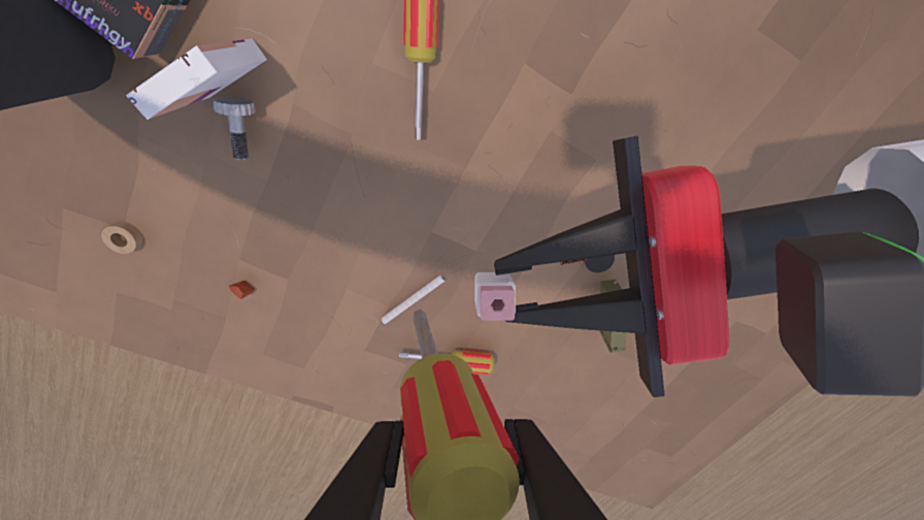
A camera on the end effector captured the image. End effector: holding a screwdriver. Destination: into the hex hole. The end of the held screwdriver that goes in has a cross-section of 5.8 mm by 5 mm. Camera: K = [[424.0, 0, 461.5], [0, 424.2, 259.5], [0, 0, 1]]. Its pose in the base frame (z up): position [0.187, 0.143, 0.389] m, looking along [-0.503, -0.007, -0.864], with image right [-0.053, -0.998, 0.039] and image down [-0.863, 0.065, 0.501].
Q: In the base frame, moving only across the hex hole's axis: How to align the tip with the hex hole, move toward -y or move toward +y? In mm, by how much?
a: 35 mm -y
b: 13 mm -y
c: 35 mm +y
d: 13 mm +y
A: a
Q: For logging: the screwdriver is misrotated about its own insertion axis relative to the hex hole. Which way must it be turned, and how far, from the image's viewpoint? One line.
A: clockwise 20 degrees
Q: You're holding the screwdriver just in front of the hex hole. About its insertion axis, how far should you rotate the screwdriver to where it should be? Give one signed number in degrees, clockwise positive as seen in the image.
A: +20°
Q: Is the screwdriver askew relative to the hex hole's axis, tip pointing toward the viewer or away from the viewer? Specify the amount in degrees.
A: Toward, 1 degree
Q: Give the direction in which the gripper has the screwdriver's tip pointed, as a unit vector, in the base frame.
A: [-0.27, 0.17, -0.95]
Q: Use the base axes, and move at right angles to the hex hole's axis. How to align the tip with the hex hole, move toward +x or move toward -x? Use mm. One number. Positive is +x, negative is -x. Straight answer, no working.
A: -2
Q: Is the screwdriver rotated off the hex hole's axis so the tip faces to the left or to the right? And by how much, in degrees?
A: Left, 10 degrees
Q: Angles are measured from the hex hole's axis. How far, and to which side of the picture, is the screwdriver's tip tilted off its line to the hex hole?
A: 10° to the left
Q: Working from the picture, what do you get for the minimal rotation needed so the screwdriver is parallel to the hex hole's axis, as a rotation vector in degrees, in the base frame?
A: [-9, 1, 3]
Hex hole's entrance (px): (497, 305)
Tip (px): (419, 315)
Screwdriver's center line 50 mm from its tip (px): (433, 369)
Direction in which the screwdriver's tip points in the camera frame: [-0.19, -0.23, 0.96]
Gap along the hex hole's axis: 10 mm
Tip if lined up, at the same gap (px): (500, 313)
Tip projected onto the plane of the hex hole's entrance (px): (420, 307)
